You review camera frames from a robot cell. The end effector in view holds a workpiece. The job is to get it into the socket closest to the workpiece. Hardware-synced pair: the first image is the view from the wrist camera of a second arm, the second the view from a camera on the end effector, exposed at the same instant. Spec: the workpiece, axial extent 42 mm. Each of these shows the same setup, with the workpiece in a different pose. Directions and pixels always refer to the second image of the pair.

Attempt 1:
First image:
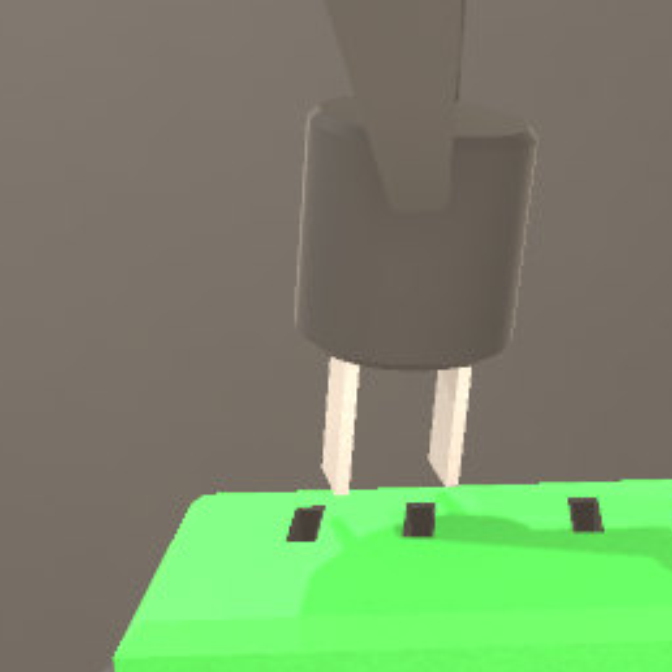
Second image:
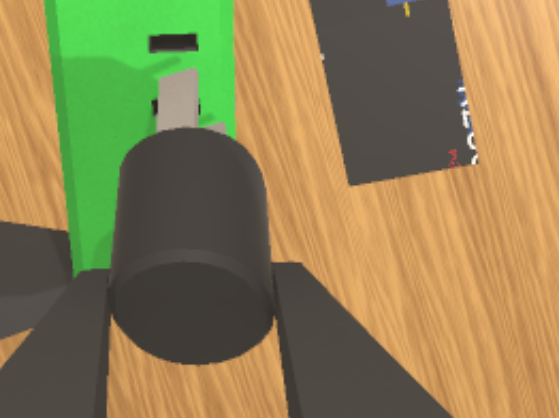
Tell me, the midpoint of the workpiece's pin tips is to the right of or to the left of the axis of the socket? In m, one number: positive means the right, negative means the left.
+0.0031
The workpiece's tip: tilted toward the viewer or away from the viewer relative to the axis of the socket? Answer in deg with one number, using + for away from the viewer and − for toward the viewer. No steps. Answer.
-8
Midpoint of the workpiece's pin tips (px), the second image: (193, 101)
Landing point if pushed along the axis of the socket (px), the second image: (193, 90)

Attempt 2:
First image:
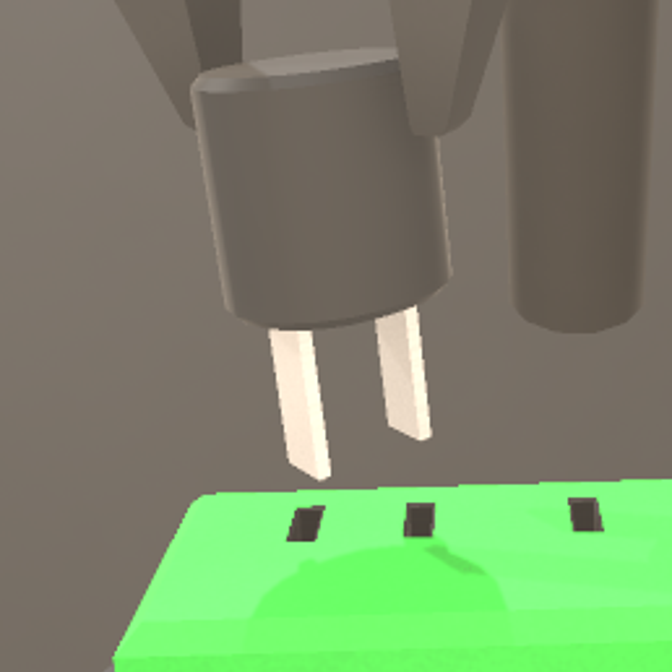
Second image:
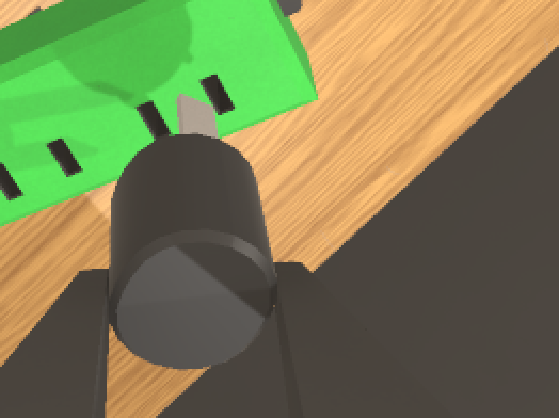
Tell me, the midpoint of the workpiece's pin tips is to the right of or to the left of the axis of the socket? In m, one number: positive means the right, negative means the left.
-0.0013
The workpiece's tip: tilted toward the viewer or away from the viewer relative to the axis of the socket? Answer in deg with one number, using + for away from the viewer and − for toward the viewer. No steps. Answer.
+1
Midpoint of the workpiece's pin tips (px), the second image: (178, 131)
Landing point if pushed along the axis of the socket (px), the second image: (178, 102)

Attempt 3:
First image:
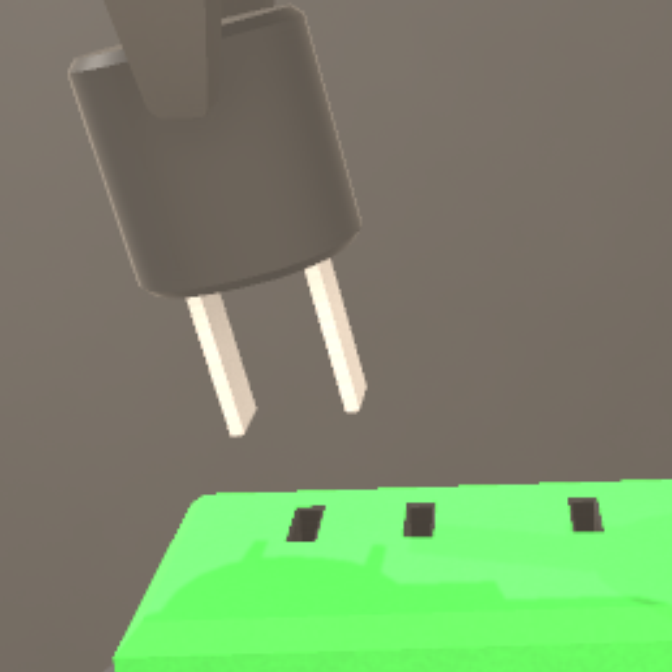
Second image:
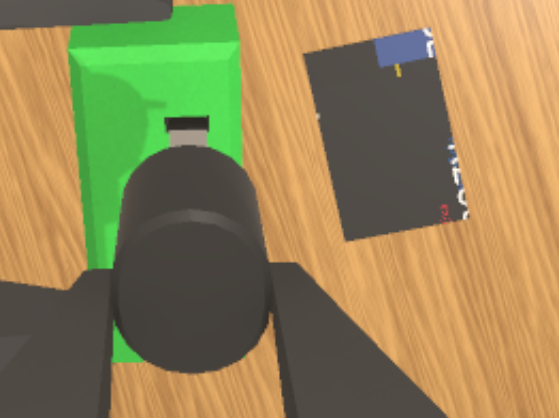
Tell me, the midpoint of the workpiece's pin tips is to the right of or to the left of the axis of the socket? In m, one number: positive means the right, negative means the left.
-0.0001
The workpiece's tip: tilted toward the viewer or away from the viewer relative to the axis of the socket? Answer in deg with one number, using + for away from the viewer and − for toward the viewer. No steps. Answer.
+11
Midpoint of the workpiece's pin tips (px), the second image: (188, 168)
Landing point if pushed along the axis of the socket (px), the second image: (186, 126)

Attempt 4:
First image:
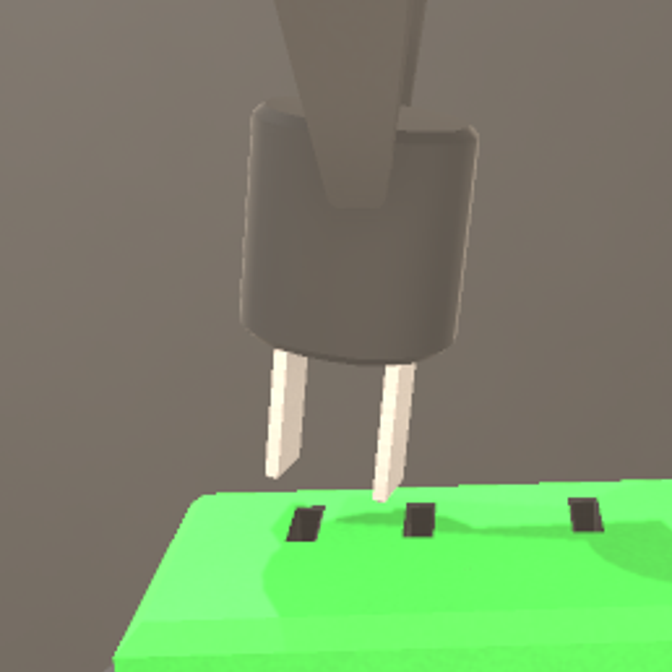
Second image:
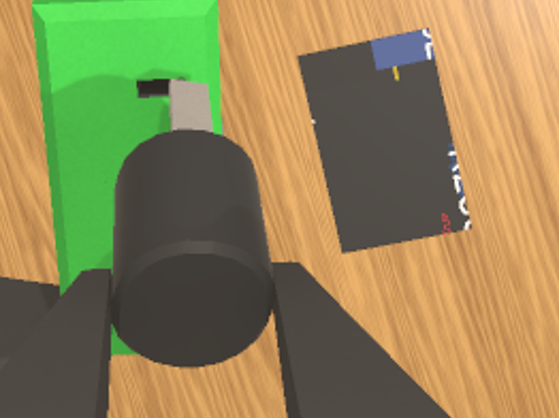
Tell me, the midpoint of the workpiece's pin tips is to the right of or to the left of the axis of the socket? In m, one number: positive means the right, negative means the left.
+0.0029
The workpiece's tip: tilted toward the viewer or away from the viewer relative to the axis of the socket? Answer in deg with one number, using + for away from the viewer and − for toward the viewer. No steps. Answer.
-9
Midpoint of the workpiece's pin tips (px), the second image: (179, 113)
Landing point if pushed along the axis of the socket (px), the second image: (179, 103)

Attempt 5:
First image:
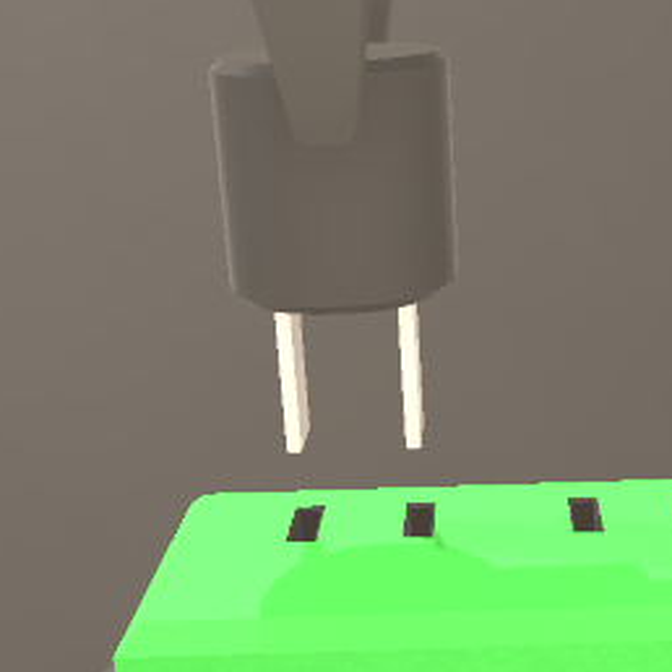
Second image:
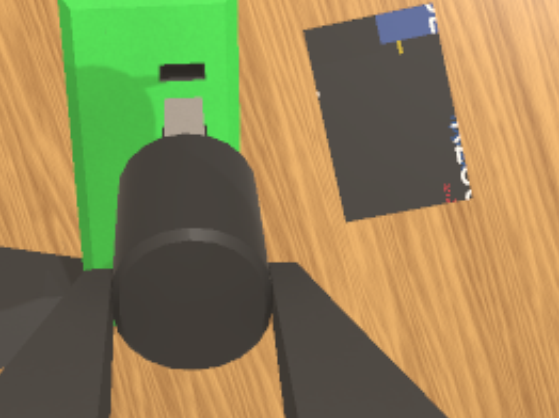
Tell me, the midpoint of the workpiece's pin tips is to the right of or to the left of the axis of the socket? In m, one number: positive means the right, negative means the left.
0.0000
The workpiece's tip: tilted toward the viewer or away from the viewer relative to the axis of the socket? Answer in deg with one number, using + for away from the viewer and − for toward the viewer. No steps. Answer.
0
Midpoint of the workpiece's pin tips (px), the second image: (184, 133)
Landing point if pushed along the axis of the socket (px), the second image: (183, 103)

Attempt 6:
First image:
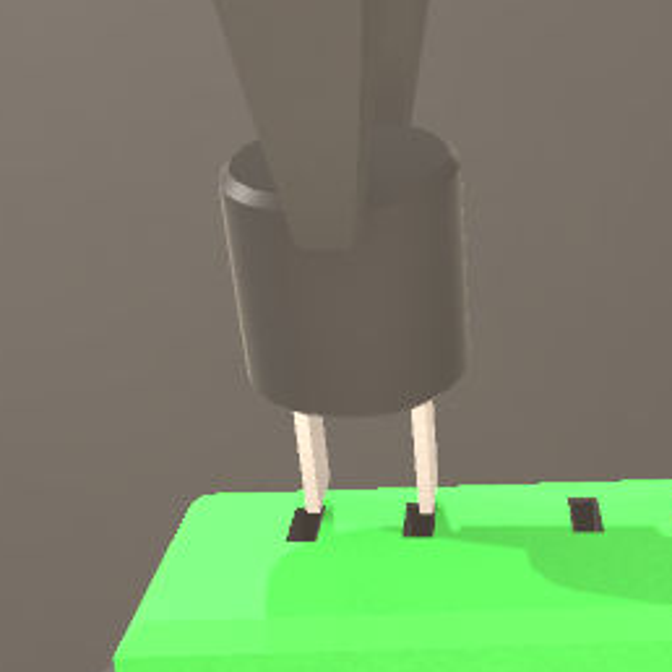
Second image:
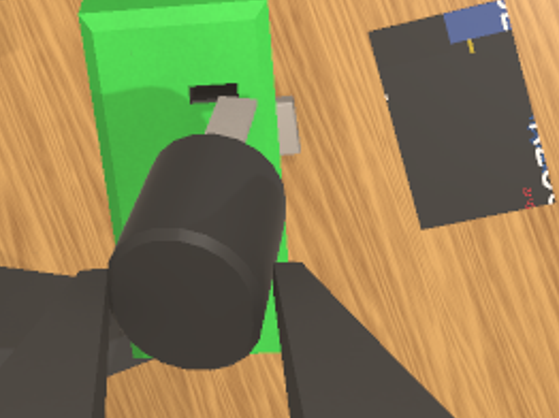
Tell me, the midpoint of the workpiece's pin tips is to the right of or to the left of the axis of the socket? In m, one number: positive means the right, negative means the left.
+0.0037
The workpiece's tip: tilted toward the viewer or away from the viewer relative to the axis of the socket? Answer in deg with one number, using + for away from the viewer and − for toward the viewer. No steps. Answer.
-1
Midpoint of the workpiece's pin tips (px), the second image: (238, 132)
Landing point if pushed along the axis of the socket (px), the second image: (238, 129)
